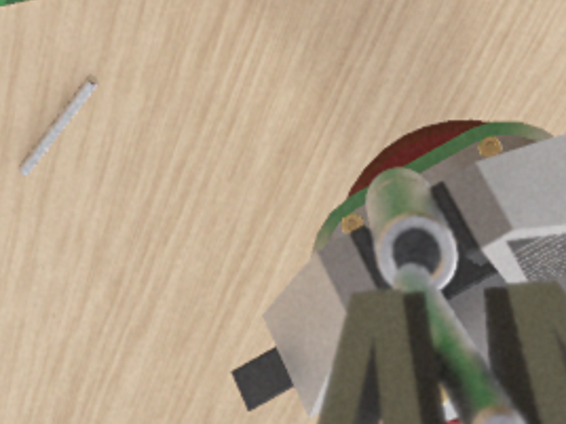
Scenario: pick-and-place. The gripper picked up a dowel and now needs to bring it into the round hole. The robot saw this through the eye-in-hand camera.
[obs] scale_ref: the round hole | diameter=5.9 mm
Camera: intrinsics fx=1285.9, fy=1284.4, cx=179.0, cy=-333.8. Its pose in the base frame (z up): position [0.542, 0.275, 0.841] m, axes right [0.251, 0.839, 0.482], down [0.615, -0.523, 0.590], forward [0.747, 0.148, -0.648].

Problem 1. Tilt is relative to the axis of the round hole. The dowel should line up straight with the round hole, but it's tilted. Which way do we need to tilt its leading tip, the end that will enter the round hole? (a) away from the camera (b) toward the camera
b
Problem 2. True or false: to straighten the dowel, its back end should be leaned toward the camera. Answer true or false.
false
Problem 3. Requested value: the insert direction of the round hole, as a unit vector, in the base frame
[0.85, 0.14, -0.51]
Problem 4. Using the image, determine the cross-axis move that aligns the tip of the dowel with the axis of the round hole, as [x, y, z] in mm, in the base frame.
[-0.8, 1.9, -0.7]
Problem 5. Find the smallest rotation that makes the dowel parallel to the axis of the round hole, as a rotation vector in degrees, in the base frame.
[2, 1, 4]
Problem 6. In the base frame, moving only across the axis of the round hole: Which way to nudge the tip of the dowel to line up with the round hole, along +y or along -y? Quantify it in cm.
0.2 cm +y
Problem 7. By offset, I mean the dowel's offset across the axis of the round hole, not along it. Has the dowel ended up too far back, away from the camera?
Yes
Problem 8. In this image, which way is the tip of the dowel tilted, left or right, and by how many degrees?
Left, 4 degrees
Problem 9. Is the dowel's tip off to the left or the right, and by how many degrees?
The left, 4°
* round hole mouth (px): (417, 254)
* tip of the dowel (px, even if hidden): (411, 283)
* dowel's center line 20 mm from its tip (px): (442, 337)
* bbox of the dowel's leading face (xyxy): [397, 267, 426, 299]
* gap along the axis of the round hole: 0.5 cm
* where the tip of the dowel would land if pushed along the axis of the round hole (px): (408, 271)
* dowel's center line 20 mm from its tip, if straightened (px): (430, 348)
